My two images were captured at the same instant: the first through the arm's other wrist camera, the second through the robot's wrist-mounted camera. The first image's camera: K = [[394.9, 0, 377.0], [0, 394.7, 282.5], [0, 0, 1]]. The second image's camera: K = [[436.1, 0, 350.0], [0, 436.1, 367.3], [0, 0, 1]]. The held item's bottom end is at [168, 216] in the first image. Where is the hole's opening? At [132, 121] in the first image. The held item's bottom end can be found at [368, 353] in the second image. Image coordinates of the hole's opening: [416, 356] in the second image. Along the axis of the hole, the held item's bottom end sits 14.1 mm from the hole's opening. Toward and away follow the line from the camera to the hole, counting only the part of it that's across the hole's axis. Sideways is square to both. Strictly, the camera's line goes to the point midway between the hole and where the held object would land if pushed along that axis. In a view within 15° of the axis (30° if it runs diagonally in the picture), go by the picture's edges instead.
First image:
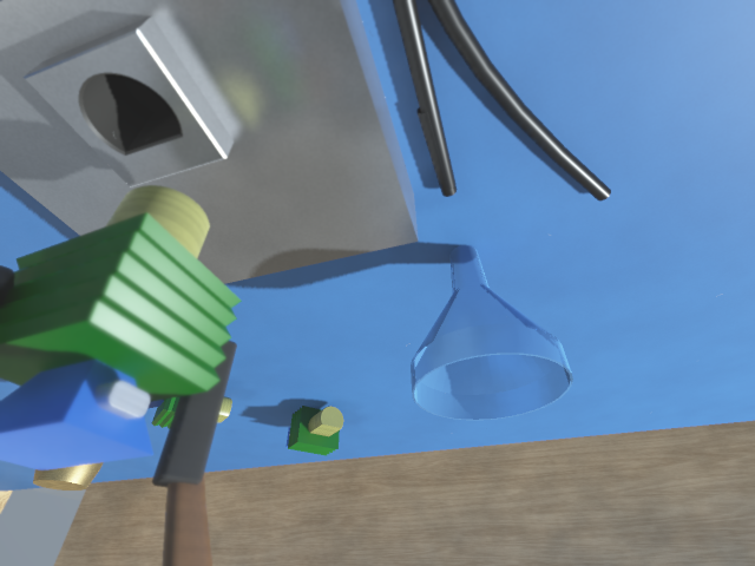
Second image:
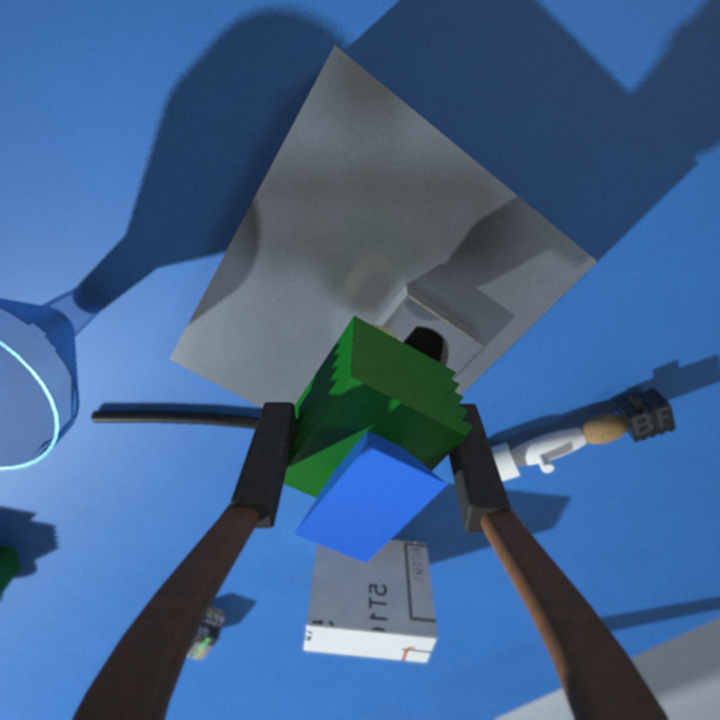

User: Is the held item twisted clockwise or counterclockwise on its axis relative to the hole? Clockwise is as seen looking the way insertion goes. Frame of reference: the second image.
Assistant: Counterclockwise
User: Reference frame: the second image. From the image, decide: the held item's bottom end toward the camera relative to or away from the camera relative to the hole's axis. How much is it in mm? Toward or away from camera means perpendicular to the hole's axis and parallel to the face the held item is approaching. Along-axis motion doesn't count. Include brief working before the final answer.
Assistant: The second image: tip at [368, 353], hole at [416, 356]
The first image: tip at [168, 216], hole at [132, 121]
Let g be the gap along the axis, d the offset away from the second image's camera, and s the offset to the right in the second image
s ≈ -14.0 mm
In the second image it looks -3.2 mm out along the axis: 0.52 g + 0.85 d + 0.08 s = -3.2
In the first image it looks 13.4 mm out along the axis: 0.65 g - 0.72 d + 0.25 s = 13.4
Solving: g = 13.9 mm, d = -10.9 mm
So: Toward, 10.9 mm
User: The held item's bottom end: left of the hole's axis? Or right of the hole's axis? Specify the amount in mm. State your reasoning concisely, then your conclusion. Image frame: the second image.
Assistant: Tip at [368, 353], hole at [416, 356]
Gap along the axis ≈ 14.1 mm
Pushed straight in, it lands at [368, 330]
Its miss has a component of 45.3 px left
Scale that way ≈ 3.23 px/mm
Offset = 45.3 / 3.23 = 14.0 mm
So: Left, 14.0 mm
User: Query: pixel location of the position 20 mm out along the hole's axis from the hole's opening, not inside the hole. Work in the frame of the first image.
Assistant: [93, 172]
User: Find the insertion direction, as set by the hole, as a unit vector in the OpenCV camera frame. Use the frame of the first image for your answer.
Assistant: [0.00, -0.77, 0.64]
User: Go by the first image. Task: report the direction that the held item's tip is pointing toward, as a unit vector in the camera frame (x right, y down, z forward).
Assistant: [0.00, -0.77, 0.64]
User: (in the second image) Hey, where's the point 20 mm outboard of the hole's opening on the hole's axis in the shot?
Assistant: [422, 393]
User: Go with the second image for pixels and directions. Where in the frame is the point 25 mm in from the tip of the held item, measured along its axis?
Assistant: [367, 408]
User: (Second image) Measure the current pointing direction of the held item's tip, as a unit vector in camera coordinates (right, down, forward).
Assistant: [0.04, -0.53, 0.85]
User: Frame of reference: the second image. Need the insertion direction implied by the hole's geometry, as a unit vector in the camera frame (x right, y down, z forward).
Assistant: [0.04, -0.53, 0.85]
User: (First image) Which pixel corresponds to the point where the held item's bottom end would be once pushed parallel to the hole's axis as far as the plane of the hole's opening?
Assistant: [186, 181]
